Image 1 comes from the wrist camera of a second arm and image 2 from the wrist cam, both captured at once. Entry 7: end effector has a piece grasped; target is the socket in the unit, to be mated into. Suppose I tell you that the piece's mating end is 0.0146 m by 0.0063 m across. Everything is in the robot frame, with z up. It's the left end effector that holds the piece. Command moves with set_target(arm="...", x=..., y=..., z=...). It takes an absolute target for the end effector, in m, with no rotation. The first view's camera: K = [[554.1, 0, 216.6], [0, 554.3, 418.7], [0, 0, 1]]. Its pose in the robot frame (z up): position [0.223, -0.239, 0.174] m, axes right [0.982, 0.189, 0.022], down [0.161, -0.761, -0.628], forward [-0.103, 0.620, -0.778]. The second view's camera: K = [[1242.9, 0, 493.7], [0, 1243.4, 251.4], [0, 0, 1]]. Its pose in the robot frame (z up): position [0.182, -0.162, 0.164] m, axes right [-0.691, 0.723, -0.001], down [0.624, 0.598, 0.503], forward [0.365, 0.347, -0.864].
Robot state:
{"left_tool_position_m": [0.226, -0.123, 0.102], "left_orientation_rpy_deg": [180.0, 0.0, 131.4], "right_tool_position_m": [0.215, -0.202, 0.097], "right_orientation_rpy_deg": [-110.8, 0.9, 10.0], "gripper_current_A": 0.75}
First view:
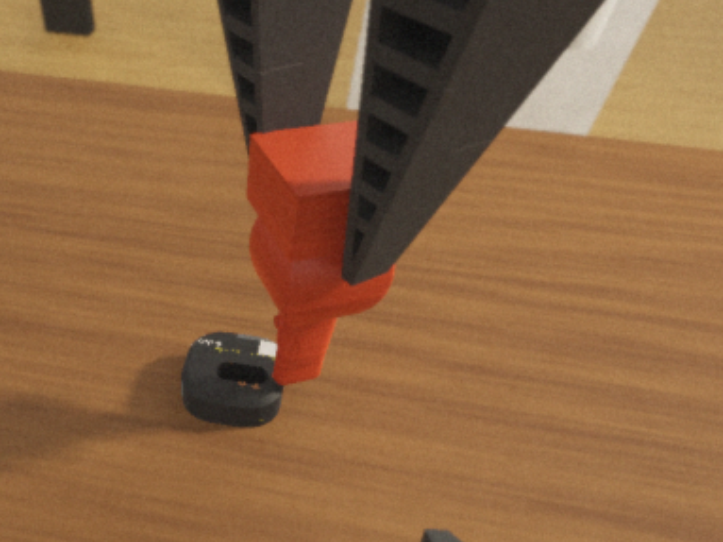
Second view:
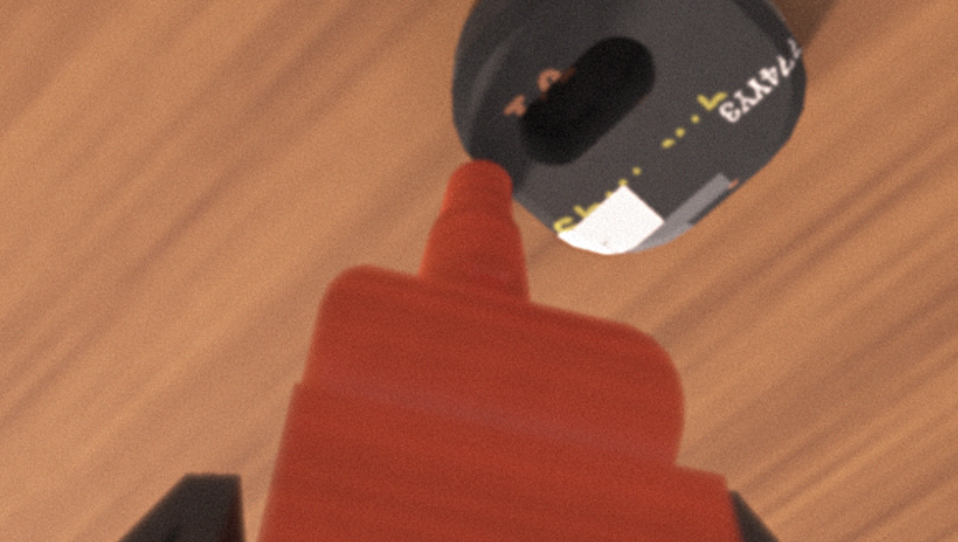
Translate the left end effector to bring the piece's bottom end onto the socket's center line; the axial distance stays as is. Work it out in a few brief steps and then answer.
Now at [0.226, -0.123, 0.102]
Move by [-0.016, 0.000, 0.000]
x: 0.226 - 0.016 = 0.210
y: -0.123 + 0.000 = -0.123
z: 0.102 + 0.000 = 0.102
So: set_target(arm="left", x=0.210, y=-0.123, z=0.102)
